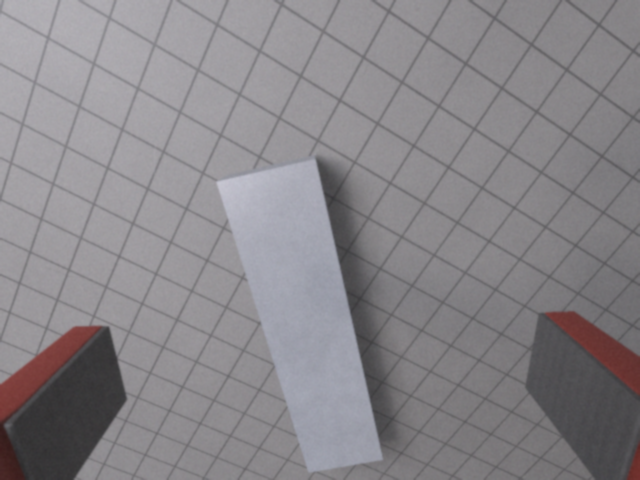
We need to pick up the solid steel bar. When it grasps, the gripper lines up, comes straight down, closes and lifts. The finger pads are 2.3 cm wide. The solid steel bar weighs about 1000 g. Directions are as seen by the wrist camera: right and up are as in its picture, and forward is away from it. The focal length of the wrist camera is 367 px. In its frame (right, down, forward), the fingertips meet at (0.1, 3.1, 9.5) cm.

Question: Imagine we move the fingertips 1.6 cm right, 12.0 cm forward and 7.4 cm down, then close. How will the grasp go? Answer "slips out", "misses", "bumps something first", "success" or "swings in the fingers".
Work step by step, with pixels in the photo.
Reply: Open fingertips: (258, 420) and (440, 414)
Their height above the table: 0.5 cm
Way in: clear.
The fingers overlap it by 1.3 cm from their tips.
Width at the pads: 4.9 cm
Once gripped, the pads press on it about 15° from head-on.
Weight: about 1000 g
Center of mass: (311, 330), 6.4 cm horizontally from the middle of where it's gripped
That's more twist than the pads can resist.
Answer: swings in the fingers

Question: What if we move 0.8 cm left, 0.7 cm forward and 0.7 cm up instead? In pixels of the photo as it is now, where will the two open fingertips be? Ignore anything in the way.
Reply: (103, 331) and (486, 319)

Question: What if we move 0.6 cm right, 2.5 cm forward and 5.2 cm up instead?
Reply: (179, 179) and (504, 169)
